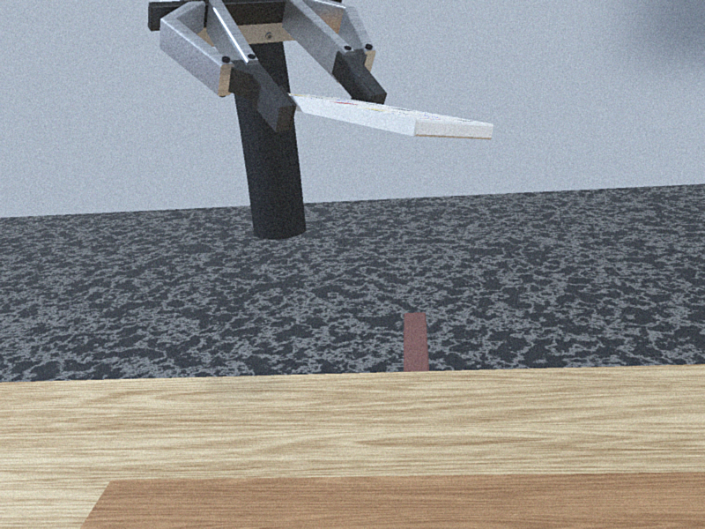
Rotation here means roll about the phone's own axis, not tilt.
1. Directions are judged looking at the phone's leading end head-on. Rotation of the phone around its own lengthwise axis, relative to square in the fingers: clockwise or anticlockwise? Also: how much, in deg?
clockwise, 10°
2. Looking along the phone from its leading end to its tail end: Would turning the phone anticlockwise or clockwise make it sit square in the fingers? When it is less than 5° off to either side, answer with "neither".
anticlockwise
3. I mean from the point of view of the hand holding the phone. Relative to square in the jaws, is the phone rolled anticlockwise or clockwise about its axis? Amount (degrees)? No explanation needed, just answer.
anticlockwise, 10°
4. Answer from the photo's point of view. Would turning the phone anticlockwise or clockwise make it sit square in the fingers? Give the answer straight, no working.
anticlockwise
